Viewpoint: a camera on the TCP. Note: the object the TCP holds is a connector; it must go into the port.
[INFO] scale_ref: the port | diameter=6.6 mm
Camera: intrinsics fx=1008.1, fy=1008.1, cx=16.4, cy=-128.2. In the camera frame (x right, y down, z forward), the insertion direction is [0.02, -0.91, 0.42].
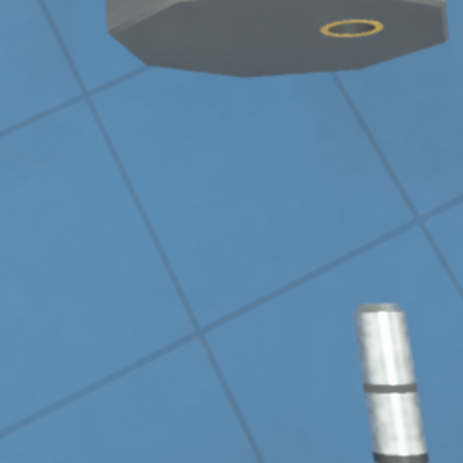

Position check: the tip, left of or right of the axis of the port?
Left
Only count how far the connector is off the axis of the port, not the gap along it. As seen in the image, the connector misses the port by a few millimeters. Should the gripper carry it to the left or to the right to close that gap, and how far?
To the right, 0.9 mm
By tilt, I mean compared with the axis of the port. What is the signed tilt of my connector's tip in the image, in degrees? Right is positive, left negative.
-1.9°
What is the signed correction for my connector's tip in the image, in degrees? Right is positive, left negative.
1.9°
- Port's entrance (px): x=351, y=28
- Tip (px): x=377, y=303
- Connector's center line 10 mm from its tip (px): x=390, y=391
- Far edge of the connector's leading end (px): x=377, y=303
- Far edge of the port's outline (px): x=352, y=34
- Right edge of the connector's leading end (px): x=395, y=303
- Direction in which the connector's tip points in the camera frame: [-0.03, -0.92, 0.39]
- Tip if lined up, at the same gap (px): x=385, y=304
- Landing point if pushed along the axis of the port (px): x=344, y=28
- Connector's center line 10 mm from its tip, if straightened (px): x=387, y=391
